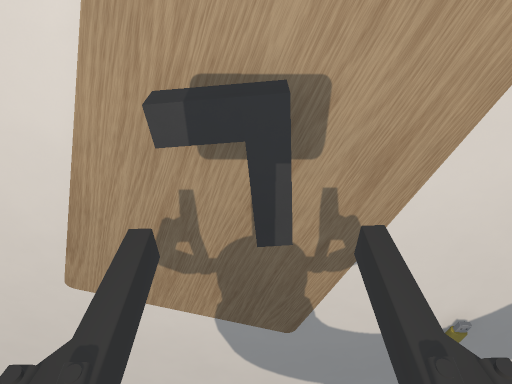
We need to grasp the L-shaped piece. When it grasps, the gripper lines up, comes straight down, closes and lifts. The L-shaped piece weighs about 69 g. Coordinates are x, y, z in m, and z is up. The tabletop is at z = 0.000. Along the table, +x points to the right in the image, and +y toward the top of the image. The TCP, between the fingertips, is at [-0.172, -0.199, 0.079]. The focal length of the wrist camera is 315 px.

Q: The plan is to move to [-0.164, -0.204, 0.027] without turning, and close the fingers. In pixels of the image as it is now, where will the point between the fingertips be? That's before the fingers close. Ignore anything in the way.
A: [270, 180]

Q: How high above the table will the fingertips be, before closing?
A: 0.027 m

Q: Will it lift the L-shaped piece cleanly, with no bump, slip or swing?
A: No

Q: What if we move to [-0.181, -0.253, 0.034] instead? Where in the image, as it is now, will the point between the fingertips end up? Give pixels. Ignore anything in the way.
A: [241, 250]

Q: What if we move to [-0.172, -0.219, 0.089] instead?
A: [257, 291]

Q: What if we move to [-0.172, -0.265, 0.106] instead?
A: [257, 382]

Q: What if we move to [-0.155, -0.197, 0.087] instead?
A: [301, 253]
